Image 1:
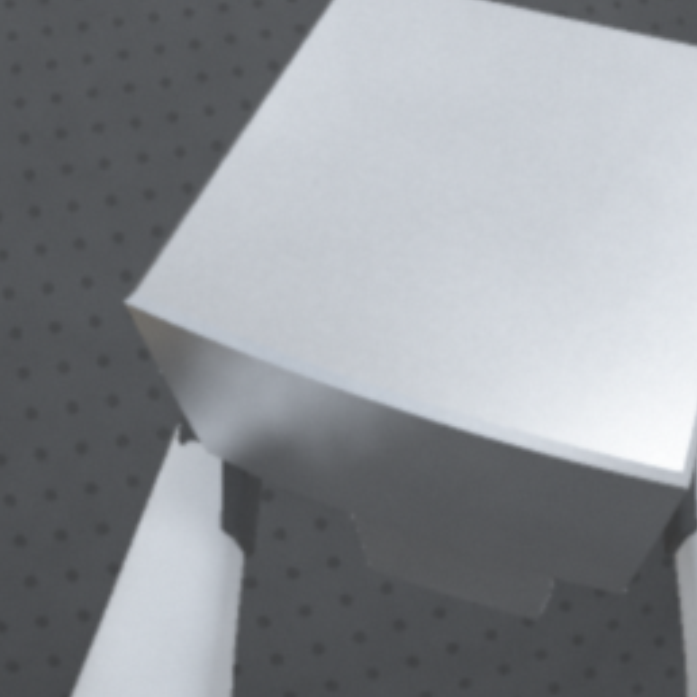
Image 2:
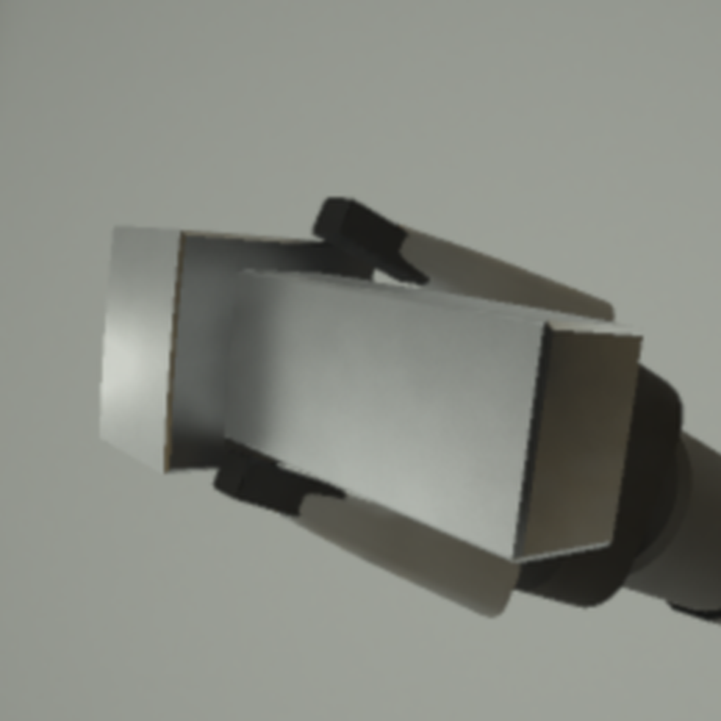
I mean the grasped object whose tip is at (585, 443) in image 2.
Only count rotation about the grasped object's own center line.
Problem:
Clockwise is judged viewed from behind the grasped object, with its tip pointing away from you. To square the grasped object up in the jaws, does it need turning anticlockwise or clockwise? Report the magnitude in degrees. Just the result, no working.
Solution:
Anticlockwise, 19°
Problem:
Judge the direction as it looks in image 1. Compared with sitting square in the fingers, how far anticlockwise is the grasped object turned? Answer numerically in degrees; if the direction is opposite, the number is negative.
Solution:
-19
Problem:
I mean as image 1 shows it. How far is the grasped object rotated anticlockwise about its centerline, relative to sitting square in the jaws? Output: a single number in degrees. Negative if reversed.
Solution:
-19
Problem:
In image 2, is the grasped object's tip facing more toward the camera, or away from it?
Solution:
Toward
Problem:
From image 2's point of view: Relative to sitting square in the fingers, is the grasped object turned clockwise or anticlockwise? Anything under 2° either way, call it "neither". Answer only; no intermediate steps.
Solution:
Anticlockwise
